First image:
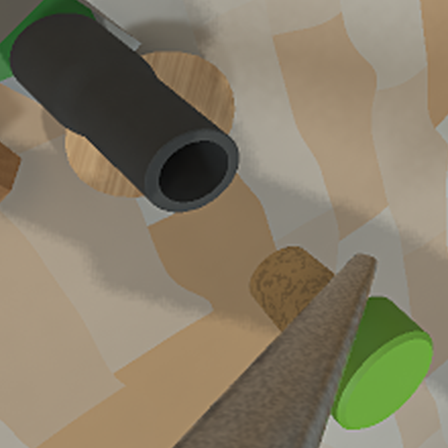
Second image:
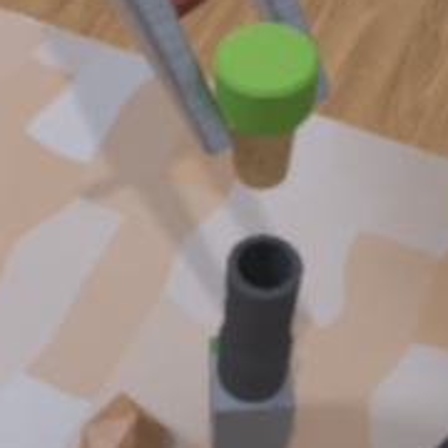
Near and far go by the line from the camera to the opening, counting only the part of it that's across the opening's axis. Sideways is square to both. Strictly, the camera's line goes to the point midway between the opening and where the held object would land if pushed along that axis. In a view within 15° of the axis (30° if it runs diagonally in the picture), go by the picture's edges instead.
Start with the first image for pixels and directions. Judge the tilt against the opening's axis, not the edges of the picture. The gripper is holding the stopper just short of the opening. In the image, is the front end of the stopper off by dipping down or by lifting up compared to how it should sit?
up

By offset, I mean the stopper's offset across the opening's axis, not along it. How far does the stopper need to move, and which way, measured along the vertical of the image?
4 mm toward the top

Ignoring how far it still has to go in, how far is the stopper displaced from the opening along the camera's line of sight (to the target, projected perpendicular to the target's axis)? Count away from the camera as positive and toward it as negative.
-1 mm

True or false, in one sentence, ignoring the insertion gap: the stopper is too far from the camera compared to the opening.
False, it is not too far from the camera.

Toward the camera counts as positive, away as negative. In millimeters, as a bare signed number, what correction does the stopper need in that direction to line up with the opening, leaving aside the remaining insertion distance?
-1

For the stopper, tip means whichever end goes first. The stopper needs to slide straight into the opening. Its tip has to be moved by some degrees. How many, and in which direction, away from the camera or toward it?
2 degrees, away from the camera.

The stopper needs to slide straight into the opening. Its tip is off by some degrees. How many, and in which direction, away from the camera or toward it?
2 degrees, toward the camera.
